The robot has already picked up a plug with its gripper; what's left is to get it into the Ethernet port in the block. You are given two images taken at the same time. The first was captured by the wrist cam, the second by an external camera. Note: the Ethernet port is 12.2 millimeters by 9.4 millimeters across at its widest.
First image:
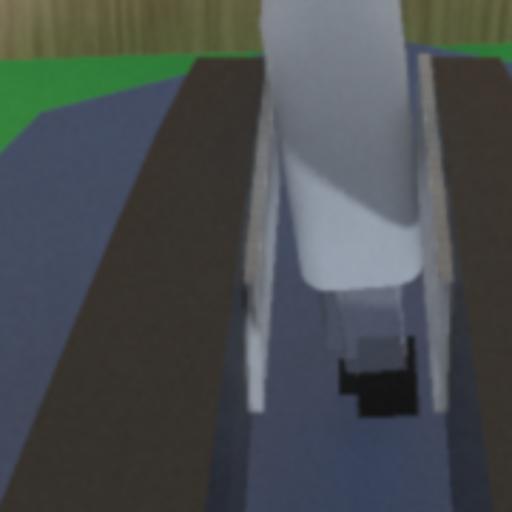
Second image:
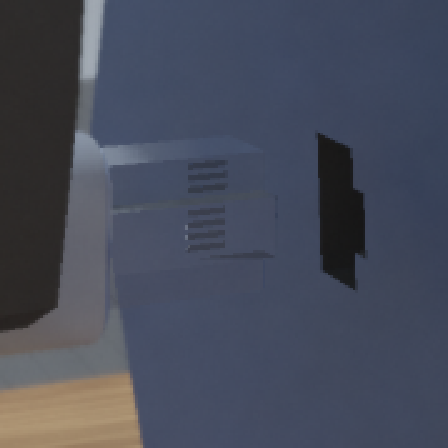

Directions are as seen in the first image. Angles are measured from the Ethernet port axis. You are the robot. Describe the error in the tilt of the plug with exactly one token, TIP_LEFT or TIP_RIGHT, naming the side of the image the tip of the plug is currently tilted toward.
TIP_RIGHT
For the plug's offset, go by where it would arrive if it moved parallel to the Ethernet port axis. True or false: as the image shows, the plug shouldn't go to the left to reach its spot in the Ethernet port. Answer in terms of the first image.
True
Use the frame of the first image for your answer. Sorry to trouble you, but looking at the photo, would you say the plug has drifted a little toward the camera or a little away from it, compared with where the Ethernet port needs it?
toward
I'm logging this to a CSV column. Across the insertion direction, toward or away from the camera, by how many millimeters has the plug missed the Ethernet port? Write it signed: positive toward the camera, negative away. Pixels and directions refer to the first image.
1.3
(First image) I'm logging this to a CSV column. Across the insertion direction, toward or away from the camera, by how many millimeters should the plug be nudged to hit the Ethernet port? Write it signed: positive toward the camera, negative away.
-1.3
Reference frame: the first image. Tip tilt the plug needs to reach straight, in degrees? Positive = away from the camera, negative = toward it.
-3°
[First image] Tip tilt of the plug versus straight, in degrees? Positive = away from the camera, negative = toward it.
+3°
